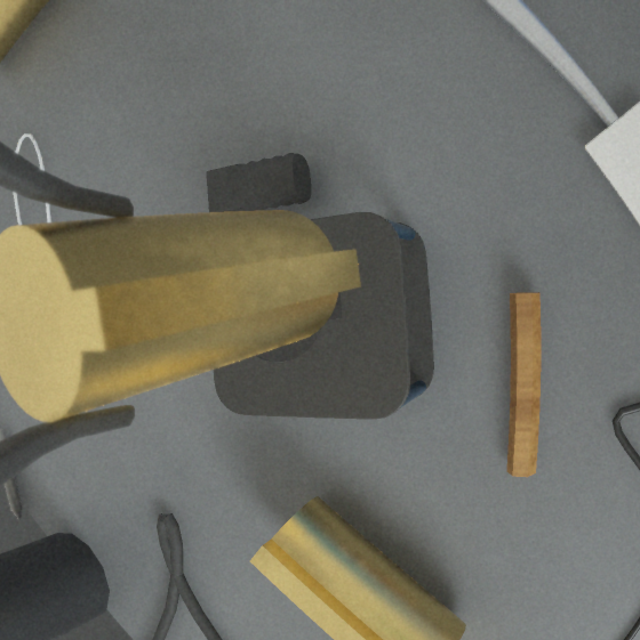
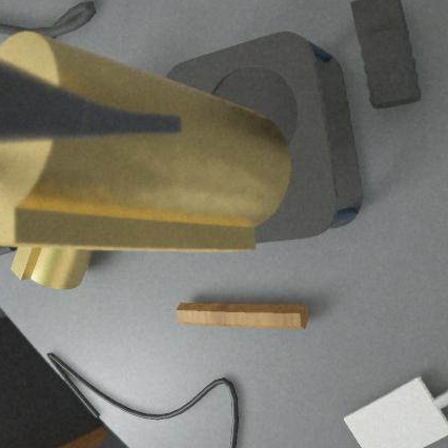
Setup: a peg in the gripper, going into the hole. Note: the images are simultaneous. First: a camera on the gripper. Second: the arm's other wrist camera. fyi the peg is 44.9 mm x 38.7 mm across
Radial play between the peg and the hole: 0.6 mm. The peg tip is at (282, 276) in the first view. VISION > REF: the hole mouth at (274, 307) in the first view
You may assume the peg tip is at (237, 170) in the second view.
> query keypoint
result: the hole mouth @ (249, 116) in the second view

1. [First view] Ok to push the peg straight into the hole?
Not yet. Tilt the peg's tail end 6 degrees toward the top of the picture and 8 degrees toward the viewer, pivoting on its leading end. Move the peg 1.0 cm toward the bottom of the picture and 2.1 cm away from the viewer. Then slide it straight in.
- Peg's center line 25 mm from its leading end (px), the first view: (225, 286)
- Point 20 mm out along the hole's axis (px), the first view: (245, 309)
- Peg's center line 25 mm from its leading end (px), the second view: (186, 159)
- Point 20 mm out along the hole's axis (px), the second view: (224, 112)
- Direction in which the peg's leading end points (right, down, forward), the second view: [0.69, 0.15, 0.71]
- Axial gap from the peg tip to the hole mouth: 3.3 cm
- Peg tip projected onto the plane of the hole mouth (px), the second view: (279, 169)
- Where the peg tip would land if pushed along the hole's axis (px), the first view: (327, 277)
